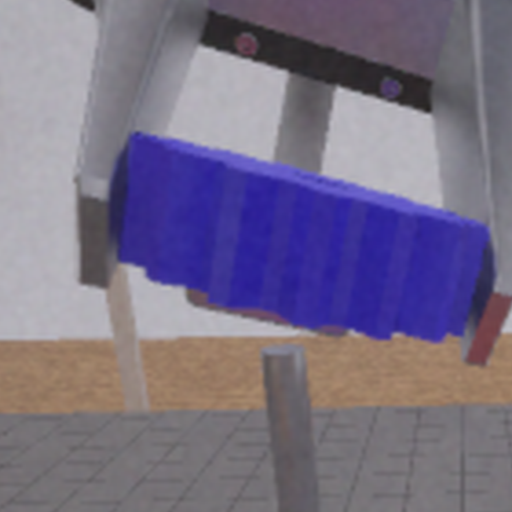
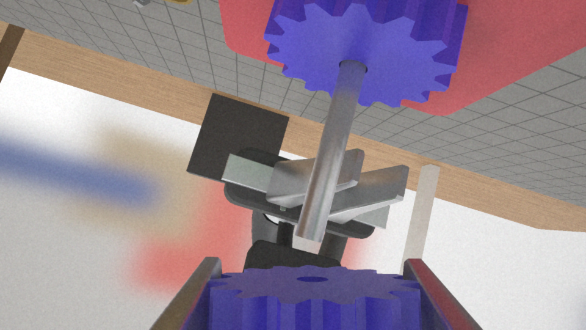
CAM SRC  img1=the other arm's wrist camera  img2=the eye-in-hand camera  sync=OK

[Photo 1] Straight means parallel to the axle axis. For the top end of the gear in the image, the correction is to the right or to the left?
left
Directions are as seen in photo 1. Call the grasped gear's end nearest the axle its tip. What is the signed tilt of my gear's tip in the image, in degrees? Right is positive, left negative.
-15°
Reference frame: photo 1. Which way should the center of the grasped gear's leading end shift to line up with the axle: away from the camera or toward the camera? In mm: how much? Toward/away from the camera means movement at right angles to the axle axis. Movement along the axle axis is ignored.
Hard to tell from this view: somewhere between 4 mm toward and 7 mm away. A closer look or another angle would help.
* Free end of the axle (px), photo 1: (282, 349)
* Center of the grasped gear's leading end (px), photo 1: (300, 291)
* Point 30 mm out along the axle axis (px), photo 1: (261, 148)
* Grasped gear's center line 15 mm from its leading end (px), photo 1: (318, 191)
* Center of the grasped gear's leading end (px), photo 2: (312, 279)
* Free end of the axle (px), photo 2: (308, 238)
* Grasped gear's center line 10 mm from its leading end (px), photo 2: (312, 320)
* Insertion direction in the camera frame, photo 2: [0.27, -0.95, 0.17]
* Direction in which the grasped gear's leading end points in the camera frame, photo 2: [0.00, -0.99, 0.17]
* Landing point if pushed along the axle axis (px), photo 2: (321, 242)
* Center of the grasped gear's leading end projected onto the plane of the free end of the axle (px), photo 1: (306, 352)
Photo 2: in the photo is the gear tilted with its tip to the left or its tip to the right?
left
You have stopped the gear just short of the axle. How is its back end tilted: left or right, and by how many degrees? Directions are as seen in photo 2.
Right, 15°
